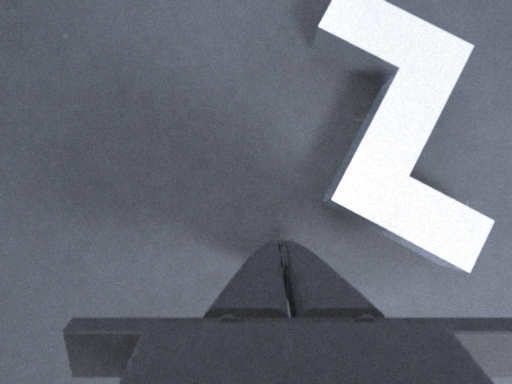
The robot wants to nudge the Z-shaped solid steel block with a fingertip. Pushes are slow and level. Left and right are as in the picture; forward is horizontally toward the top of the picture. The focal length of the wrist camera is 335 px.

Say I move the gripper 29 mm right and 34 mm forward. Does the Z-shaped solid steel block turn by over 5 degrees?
No.

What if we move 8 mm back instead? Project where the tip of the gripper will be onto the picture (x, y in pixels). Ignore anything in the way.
(281, 277)

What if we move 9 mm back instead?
(281, 280)
